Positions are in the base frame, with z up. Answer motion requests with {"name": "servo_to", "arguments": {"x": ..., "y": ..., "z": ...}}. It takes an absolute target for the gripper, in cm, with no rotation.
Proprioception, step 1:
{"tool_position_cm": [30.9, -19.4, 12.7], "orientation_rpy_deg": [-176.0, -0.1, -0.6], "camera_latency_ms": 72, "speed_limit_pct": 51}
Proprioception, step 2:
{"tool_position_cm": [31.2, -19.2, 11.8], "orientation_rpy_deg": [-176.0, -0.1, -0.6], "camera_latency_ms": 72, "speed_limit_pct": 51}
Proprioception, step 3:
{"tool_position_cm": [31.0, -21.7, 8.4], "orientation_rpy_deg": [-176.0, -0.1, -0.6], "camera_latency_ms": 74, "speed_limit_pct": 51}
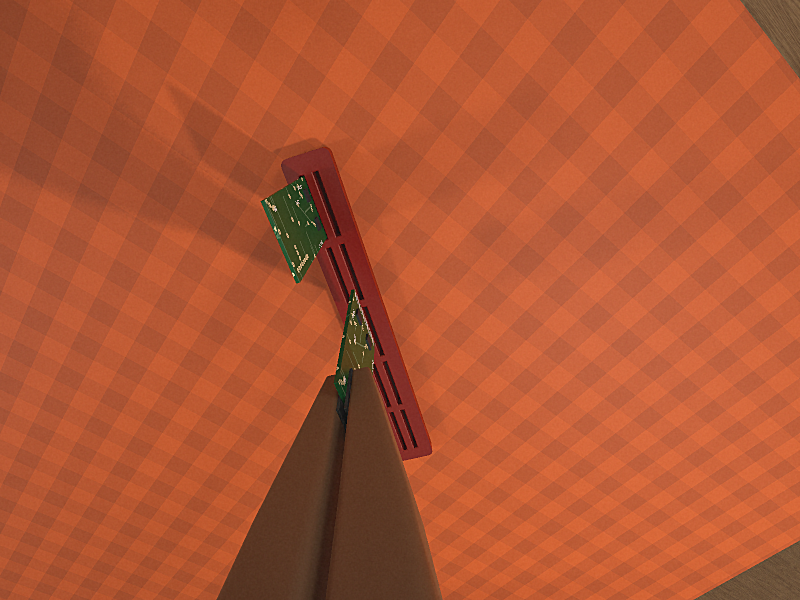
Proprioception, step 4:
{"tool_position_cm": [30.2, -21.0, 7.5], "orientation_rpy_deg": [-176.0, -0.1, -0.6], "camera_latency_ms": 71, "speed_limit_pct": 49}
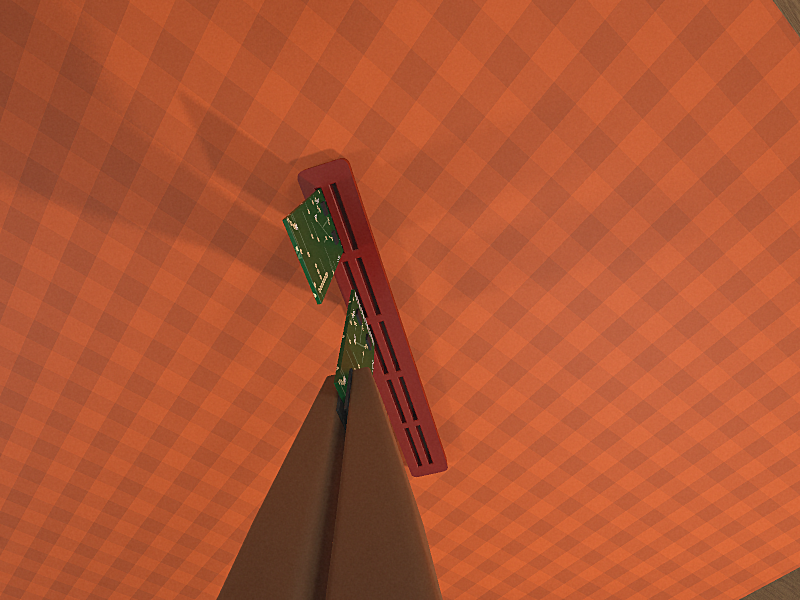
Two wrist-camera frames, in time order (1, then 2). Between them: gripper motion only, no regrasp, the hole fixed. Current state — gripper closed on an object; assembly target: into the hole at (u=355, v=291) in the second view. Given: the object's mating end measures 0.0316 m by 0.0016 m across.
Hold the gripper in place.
{"name": "servo_to", "arguments": {"x": 30.2, "y": -21.0, "z": 7.5}}
